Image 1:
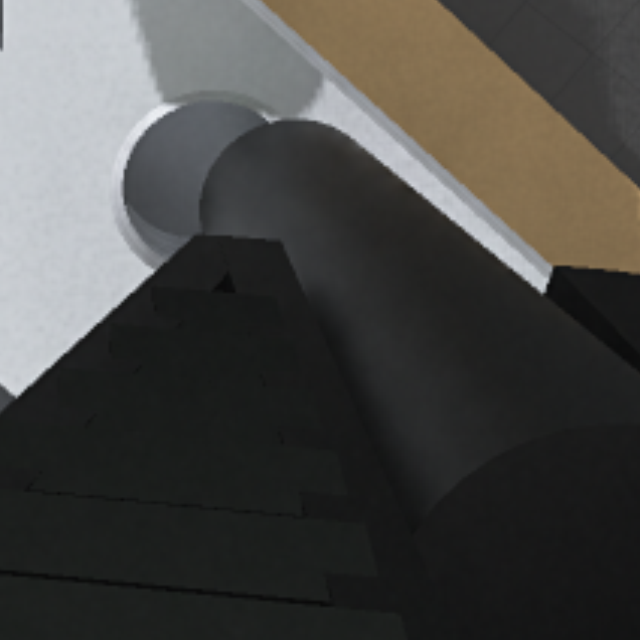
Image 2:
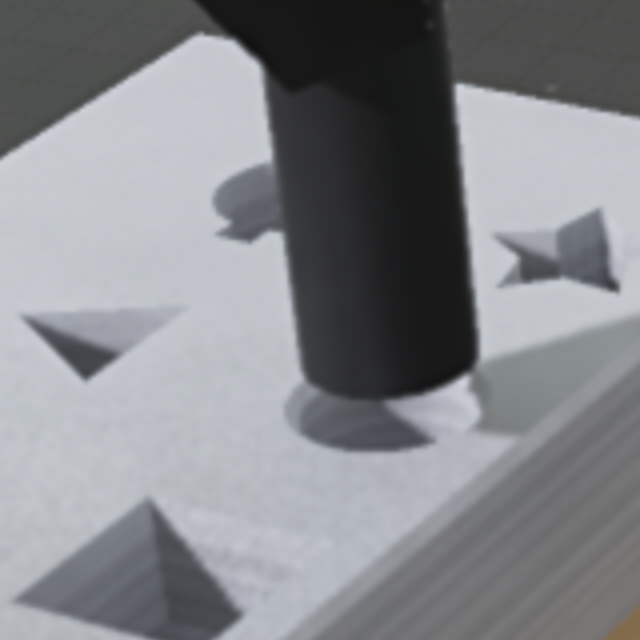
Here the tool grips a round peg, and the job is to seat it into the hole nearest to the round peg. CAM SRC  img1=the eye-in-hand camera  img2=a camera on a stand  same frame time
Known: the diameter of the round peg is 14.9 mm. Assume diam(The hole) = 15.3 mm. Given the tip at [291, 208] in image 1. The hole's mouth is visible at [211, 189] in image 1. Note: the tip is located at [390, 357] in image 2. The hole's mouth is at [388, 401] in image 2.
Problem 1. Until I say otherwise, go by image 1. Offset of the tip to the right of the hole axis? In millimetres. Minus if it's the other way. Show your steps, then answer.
Tip at [291, 208], hole at [211, 189]
Gap along the axis ≈ 6.9 mm
Pushed straight in, it lands at [276, 188]
Its miss has a component of 64.7 px to the right
Scale that way ≈ 11.62 px/mm
Offset = 64.7 / 11.62 = 5.6 mm
So: 5.6
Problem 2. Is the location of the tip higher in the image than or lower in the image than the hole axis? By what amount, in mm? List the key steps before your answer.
Tip at [291, 208], hole at [211, 189]
Gap along the axis ≈ 6.9 mm
Pushed straight in, it lands at [276, 188]
Its miss has a component of 1.7 px toward the top of the picture
Scale that way ≈ 11.2 px/mm
Offset = 1.7 / 11.2 = 0.2 mm
So: 0.2 mm higher
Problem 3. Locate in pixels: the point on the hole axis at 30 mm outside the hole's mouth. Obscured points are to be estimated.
[271, 301]
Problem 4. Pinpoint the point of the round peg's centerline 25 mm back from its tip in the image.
[368, 311]
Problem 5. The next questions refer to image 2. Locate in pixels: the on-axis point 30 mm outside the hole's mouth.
[349, 65]
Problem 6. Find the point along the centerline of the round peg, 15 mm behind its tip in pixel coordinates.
[371, 188]
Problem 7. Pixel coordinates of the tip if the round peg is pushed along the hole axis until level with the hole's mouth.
[398, 432]
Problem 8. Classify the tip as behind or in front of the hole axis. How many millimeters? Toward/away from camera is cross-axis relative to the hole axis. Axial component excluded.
5.5 mm in front
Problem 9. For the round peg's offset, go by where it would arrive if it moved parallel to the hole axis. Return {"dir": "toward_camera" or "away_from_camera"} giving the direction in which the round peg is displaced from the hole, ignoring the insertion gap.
{"dir": "toward_camera"}
